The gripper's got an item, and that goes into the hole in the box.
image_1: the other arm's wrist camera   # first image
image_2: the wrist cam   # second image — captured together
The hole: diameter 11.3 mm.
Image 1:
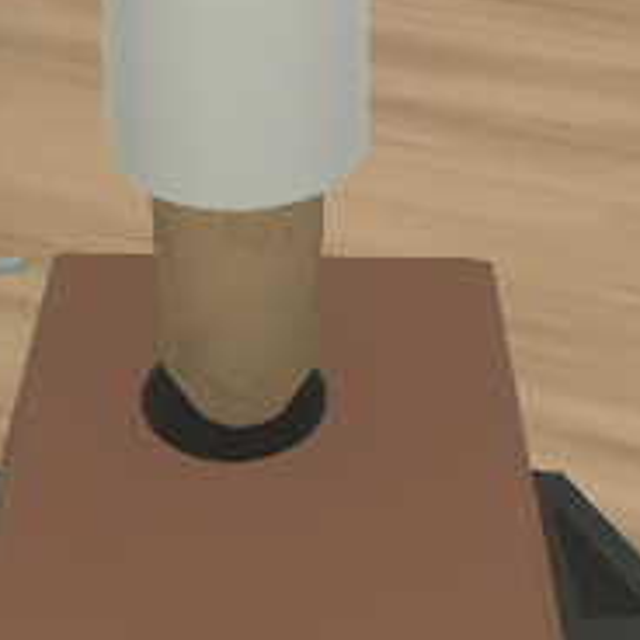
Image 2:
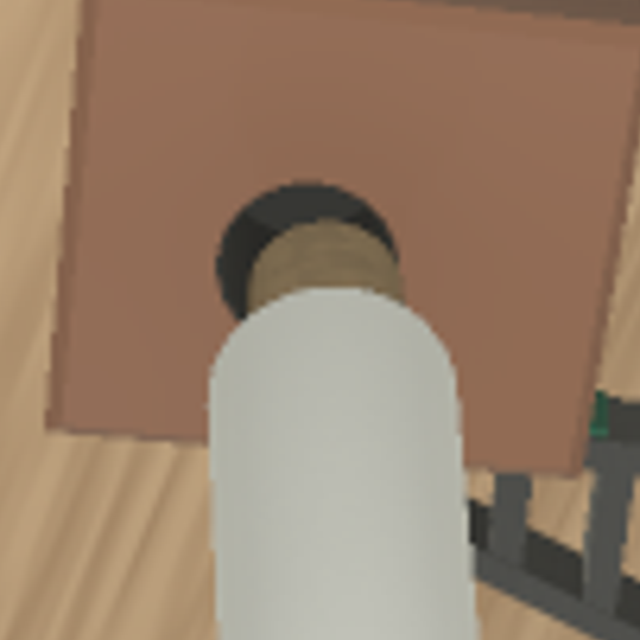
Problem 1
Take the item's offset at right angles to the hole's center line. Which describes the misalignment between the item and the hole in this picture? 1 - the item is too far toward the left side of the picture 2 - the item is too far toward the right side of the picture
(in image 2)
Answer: 2
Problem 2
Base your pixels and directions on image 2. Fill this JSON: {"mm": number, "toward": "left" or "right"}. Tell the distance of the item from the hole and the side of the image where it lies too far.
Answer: {"mm": 1.1, "toward": "right"}
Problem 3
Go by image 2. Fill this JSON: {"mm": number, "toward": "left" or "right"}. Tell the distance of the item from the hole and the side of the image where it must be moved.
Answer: {"mm": 1.1, "toward": "left"}
